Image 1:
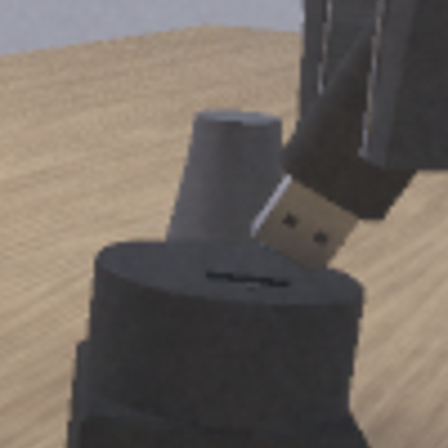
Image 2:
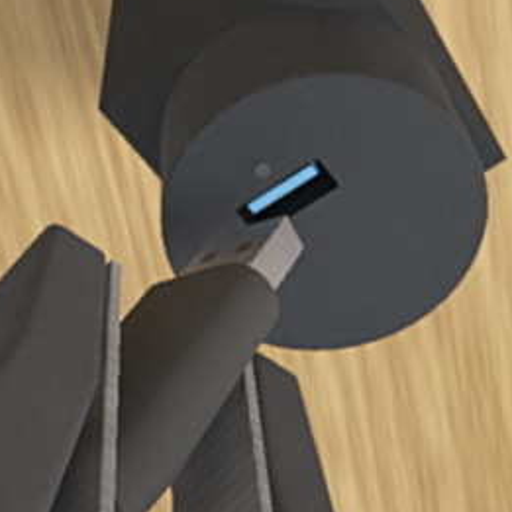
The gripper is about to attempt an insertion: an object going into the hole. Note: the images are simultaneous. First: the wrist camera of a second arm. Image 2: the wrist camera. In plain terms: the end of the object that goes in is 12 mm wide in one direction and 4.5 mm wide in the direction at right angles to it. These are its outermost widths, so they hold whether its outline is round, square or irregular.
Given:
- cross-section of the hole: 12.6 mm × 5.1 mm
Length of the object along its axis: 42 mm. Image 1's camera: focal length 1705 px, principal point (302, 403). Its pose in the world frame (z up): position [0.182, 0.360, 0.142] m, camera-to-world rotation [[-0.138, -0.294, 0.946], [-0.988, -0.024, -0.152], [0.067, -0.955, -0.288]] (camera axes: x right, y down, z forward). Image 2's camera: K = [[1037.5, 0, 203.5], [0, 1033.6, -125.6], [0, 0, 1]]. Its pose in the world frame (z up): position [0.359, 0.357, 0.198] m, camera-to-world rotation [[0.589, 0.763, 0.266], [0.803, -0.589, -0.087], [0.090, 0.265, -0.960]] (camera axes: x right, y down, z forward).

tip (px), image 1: (285, 251)
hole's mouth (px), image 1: (248, 279)
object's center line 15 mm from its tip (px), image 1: (340, 173)
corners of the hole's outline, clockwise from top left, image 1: (204, 271), (287, 280), (292, 288), (207, 278)
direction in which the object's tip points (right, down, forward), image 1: [-0.53, 0.71, 0.46]
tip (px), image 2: (256, 242)
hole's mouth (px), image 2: (287, 198)
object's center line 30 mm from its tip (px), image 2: (127, 415)
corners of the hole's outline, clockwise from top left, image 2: (234, 210), (317, 157), (340, 185), (257, 237)
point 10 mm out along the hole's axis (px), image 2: (296, 250)
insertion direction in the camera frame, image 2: [-0.03, -0.31, 0.95]
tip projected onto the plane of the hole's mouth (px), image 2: (253, 216)
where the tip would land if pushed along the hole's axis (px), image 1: (281, 283)
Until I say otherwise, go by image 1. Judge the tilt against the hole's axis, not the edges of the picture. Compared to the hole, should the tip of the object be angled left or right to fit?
Right.
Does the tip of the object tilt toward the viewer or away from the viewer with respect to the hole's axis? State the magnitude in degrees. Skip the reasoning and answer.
away, 15.5°
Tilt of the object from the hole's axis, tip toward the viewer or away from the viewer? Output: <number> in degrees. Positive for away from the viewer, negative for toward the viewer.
15.5
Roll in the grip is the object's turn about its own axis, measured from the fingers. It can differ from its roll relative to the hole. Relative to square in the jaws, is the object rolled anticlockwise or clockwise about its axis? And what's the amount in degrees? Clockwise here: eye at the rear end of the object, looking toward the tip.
clockwise, 13.7°
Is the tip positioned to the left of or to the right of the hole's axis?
right
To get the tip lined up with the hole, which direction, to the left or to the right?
left
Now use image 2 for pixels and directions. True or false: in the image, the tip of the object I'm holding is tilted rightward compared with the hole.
True
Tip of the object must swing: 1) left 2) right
1
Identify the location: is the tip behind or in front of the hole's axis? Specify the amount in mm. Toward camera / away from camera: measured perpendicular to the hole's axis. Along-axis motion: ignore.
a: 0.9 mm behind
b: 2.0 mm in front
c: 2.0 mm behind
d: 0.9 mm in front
c
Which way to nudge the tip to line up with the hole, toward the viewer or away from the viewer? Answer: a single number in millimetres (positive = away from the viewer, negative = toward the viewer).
-2.0
